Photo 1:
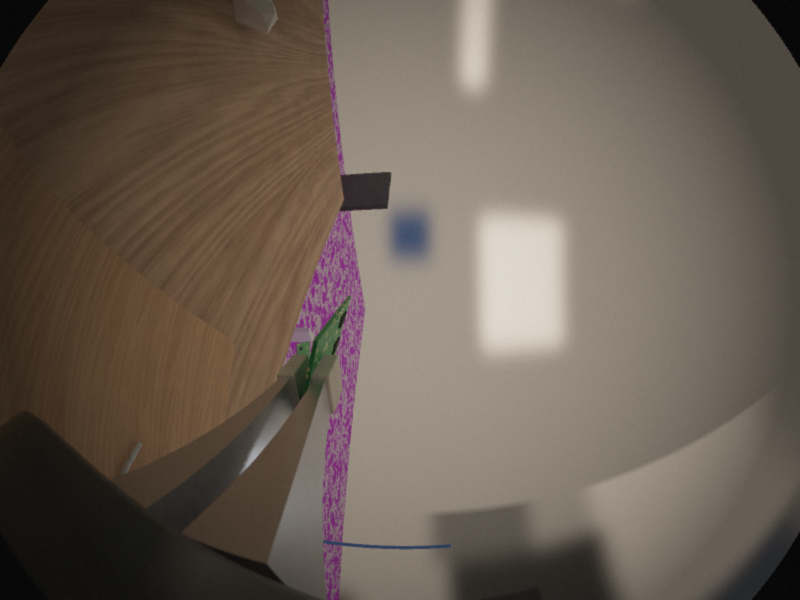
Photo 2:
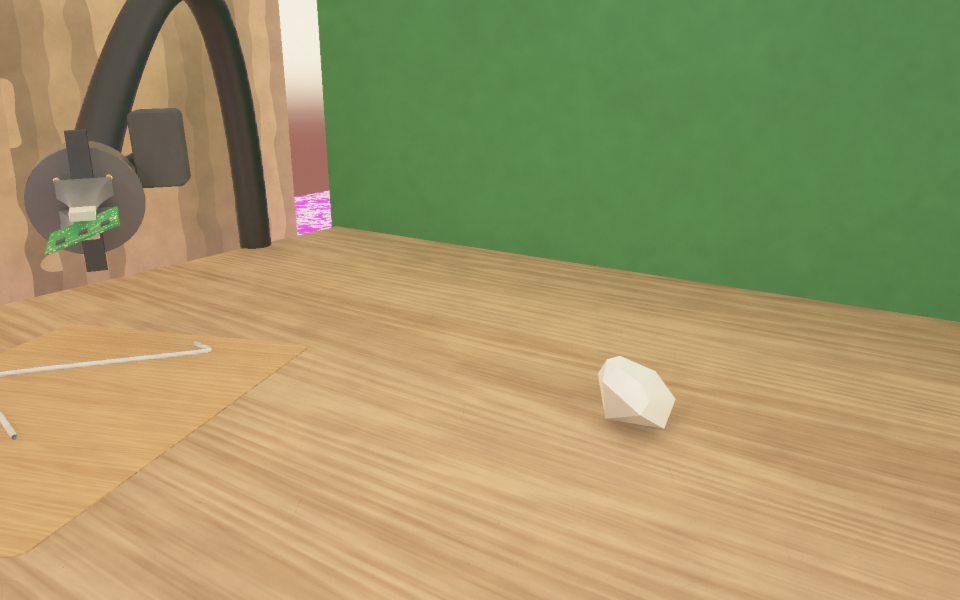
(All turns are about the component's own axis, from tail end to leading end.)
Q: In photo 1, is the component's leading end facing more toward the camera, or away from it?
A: away
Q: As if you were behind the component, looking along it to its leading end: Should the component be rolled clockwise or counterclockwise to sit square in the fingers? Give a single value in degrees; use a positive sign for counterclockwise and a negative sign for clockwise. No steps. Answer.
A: 19.0
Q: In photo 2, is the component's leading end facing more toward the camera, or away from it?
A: toward
